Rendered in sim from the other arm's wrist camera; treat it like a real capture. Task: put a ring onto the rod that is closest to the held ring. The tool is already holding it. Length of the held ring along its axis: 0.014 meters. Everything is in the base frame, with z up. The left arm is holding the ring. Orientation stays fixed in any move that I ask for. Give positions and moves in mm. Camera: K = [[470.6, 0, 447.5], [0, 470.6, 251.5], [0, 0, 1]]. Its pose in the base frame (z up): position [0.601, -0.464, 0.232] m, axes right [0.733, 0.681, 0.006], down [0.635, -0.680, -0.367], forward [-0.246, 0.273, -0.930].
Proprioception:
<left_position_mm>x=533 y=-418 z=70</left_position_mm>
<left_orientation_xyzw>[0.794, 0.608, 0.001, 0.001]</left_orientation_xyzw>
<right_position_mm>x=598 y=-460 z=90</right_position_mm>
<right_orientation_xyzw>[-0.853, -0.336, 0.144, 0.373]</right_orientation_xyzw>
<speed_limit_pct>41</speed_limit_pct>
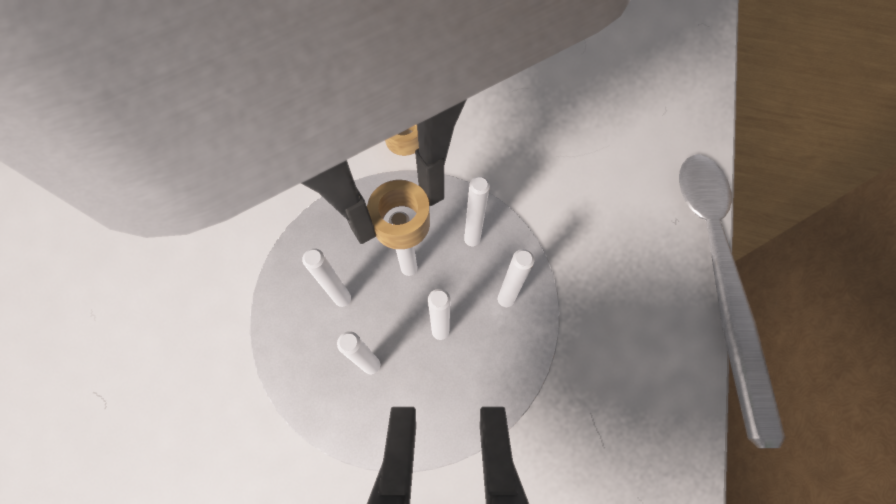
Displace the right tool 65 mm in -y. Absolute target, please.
x=598 y=-525 z=90
